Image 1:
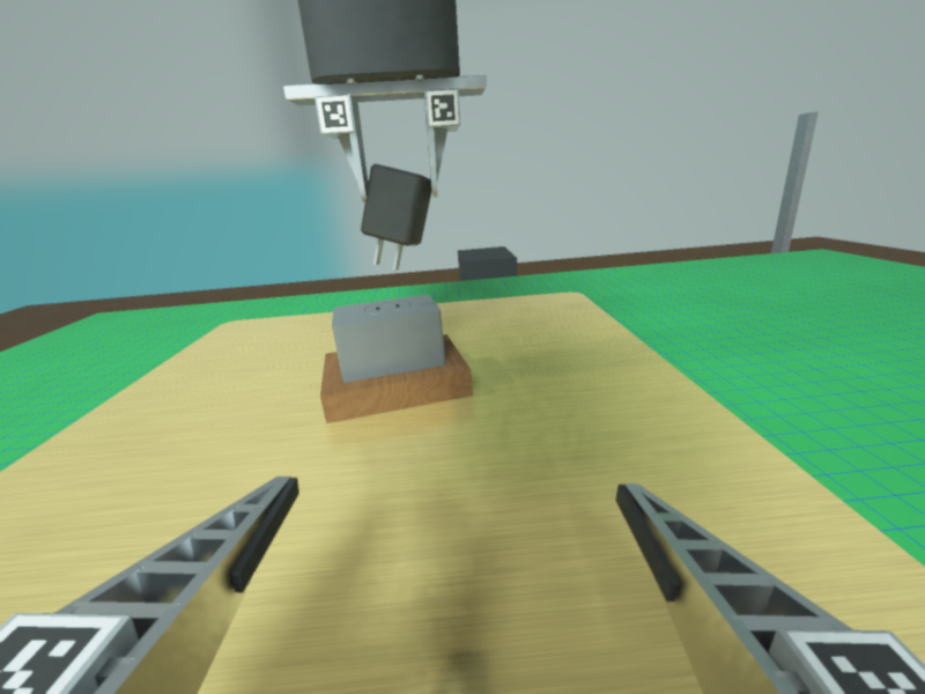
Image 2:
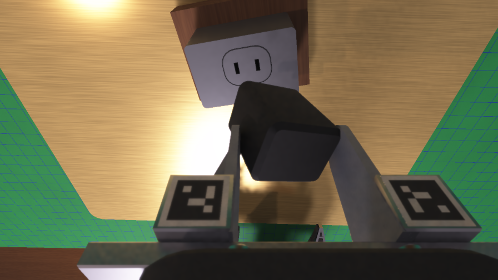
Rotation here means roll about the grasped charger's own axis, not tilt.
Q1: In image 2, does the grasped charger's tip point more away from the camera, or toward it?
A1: away
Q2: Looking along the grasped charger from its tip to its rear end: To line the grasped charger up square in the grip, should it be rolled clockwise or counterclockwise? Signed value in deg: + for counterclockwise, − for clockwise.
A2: -18
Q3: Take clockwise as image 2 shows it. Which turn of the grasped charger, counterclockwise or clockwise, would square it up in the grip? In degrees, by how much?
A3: counterclockwise, 18°
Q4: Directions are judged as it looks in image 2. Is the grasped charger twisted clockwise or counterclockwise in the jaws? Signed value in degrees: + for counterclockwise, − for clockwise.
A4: -18
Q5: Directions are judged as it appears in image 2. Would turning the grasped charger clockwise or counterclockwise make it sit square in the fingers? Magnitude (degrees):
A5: counterclockwise, 18°
